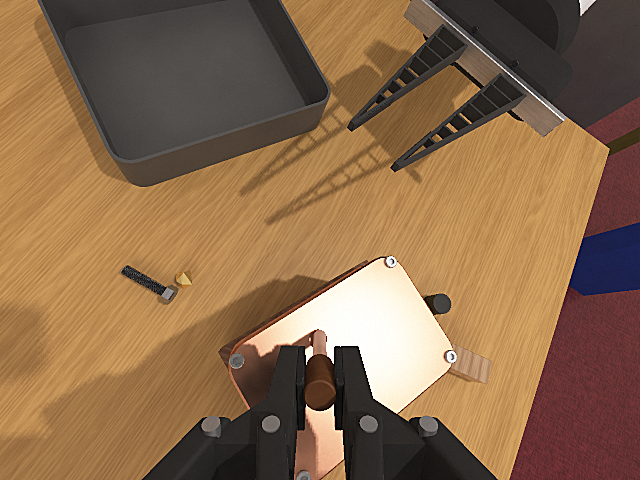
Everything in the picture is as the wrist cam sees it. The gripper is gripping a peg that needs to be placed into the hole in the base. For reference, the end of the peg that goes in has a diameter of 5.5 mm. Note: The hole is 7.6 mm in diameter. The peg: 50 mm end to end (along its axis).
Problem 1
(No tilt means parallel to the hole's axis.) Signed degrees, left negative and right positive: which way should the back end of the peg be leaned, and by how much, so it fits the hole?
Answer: +13°

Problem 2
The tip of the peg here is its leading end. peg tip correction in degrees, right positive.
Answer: -13

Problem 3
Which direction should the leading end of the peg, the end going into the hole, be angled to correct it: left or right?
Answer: left

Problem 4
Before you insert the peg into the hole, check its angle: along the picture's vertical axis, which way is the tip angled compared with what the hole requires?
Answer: Up

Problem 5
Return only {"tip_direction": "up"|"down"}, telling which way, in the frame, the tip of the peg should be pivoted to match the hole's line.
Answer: {"tip_direction": "down"}

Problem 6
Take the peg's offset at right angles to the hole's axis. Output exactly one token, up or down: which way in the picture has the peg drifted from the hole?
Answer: up

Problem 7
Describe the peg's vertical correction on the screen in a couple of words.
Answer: Move it down

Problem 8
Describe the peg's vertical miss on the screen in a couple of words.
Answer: Too far up
